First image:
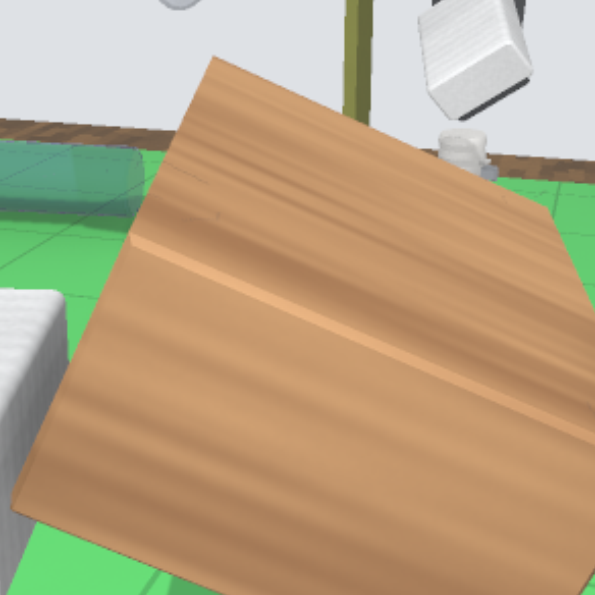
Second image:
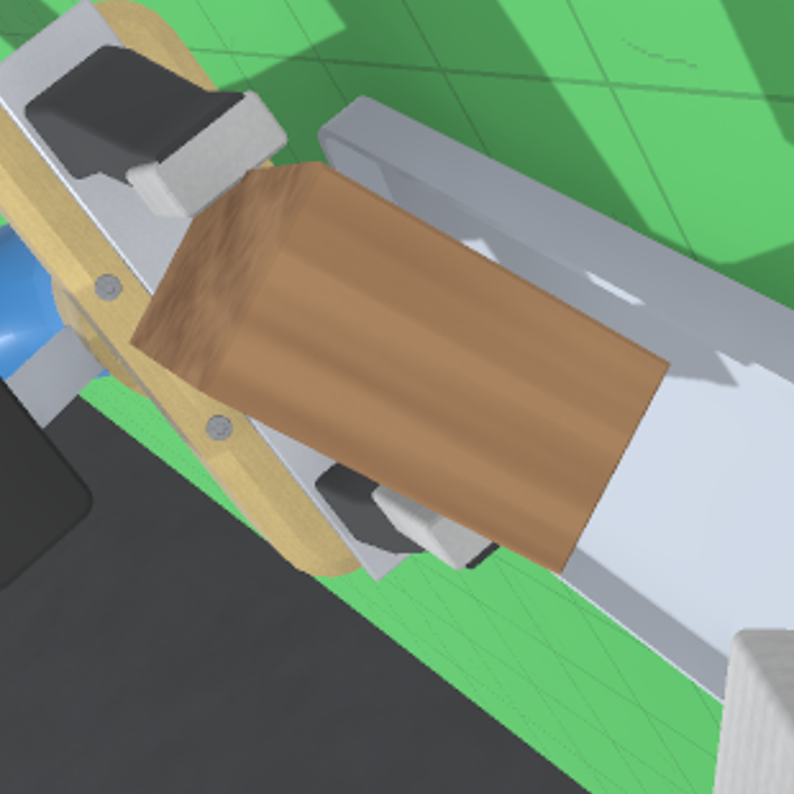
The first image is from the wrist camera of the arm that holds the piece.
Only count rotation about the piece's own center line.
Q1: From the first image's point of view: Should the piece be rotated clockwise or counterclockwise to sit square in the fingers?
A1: Counterclockwise
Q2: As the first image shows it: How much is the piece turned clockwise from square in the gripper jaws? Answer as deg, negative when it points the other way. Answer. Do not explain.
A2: +24
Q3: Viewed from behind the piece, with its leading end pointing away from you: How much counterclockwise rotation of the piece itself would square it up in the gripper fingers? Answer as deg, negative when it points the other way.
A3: +24
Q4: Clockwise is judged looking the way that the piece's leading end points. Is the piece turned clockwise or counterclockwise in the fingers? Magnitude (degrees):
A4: Clockwise, 24°
